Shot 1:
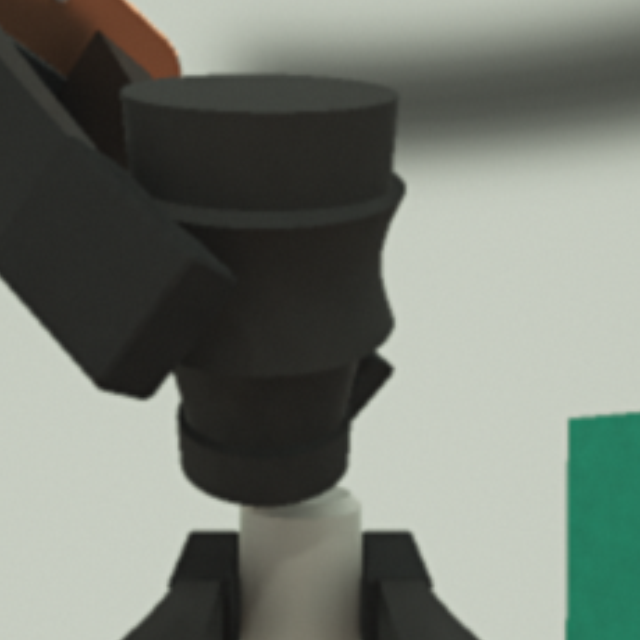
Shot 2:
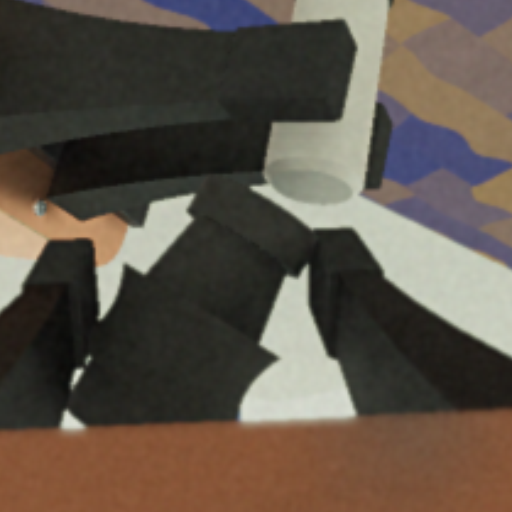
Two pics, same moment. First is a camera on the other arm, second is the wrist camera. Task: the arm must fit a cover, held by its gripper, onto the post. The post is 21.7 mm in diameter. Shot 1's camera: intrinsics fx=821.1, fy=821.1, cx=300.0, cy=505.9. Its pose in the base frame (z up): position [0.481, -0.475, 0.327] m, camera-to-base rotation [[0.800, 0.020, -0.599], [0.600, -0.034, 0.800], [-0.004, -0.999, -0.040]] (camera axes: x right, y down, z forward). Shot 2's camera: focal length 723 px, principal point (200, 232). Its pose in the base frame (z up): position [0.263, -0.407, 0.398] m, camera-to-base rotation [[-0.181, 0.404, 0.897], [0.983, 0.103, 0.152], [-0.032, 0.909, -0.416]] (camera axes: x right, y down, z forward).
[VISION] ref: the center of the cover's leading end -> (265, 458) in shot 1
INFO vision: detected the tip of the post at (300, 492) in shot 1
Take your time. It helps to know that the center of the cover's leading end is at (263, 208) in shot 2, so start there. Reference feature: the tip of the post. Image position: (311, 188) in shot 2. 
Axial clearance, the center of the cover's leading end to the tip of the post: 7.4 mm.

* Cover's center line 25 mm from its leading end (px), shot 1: (263, 314)
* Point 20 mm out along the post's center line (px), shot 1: (300, 377)
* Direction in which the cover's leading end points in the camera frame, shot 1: [-0.02, 0.81, 0.59]
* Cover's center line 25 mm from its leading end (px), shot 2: (201, 310)
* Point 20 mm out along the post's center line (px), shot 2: (297, 275)
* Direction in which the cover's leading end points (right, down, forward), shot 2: [0.52, -0.85, 0.10]
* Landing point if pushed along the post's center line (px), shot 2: (269, 177)
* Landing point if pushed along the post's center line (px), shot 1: (265, 502)
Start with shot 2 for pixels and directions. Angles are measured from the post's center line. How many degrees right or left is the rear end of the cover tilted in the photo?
21° left.
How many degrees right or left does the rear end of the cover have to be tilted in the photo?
21° right.
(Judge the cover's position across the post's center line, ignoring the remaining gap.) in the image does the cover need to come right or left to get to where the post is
right
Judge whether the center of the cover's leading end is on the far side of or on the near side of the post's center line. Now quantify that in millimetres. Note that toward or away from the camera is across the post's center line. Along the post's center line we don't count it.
2.1 mm to the near side
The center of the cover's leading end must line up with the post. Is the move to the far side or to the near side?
Far side
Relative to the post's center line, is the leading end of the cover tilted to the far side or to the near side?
Near side
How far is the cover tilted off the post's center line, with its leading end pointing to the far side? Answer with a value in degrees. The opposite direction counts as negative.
-11
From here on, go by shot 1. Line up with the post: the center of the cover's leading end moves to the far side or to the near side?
Far side
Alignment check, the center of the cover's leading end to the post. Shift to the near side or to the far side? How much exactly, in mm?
7.5 mm to the far side
